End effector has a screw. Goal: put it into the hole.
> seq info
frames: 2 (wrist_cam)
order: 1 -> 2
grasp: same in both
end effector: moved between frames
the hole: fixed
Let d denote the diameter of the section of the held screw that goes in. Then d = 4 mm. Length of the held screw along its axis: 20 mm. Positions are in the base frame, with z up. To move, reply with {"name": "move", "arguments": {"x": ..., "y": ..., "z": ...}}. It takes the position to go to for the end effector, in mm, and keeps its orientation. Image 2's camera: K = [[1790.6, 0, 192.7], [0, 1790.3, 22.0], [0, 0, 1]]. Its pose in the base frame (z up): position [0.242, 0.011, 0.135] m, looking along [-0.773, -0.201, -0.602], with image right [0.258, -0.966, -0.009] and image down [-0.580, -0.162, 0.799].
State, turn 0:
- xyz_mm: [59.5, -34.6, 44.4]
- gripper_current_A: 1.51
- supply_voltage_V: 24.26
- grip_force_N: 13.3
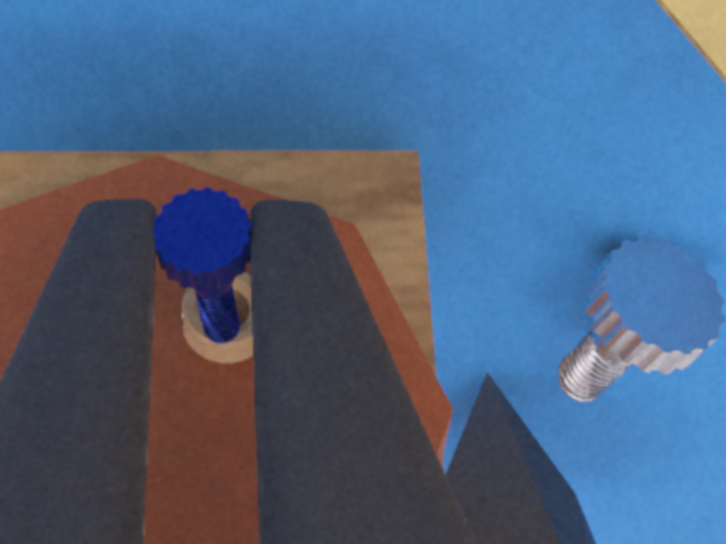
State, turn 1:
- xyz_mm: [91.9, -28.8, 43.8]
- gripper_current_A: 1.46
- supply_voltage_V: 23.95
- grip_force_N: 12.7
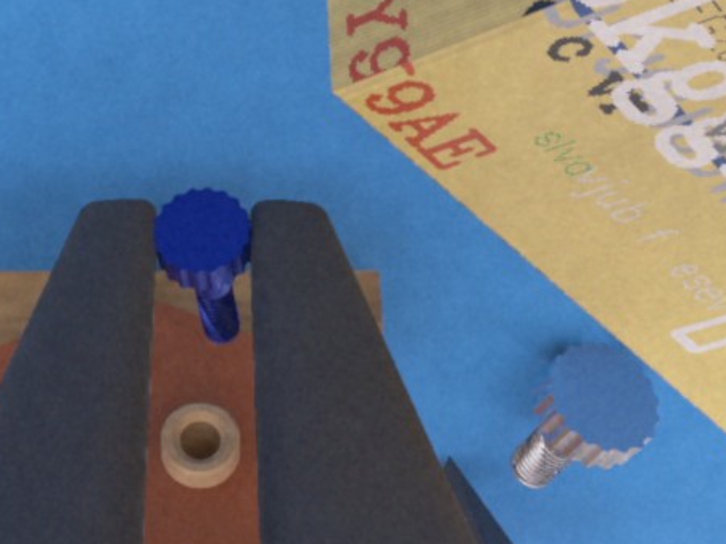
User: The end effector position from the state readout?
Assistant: [91.9, -28.8, 43.8]
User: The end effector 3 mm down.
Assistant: {"name": "move", "arguments": {"x": 91.9, "y": -28.8, "z": 40.8}}
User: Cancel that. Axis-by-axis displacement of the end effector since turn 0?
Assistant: [32.4, 5.8, -0.6]
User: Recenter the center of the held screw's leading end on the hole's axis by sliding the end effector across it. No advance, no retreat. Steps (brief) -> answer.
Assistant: Now at [91.9, -28.8, 43.8]
Move by [-0.8, 2.8, -3.7]
x: 91.9 - 0.8 = 91.1
y: -28.8 + 2.8 = -26.0
z: 43.8 - 3.7 = 40.1
Answer: {"name": "move", "arguments": {"x": 91.1, "y": -26.0, "z": 40.1}}
